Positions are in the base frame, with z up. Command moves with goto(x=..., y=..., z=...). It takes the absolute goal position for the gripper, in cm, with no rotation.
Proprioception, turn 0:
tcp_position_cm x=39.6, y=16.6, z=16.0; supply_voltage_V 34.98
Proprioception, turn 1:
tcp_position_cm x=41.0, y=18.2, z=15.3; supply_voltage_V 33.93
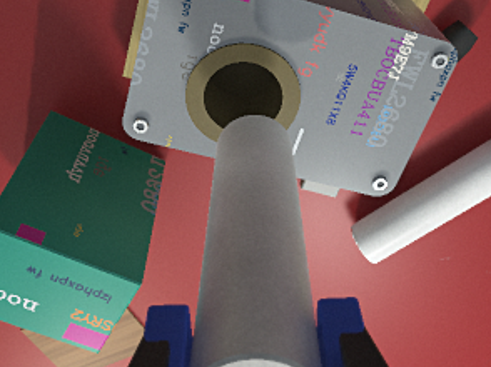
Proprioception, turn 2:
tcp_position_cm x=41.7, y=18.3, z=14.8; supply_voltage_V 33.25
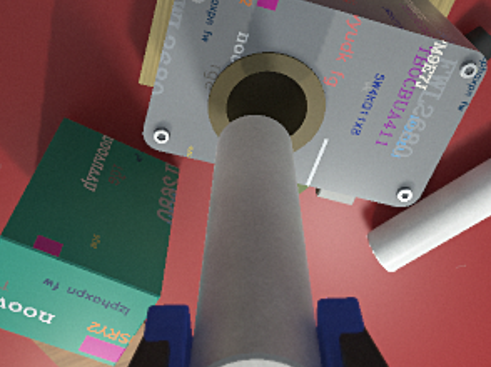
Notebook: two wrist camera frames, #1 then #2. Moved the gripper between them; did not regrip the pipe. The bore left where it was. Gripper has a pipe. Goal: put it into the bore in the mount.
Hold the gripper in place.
goto(x=41.7, y=18.3, z=14.8)

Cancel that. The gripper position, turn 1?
x=41.0, y=18.2, z=15.3
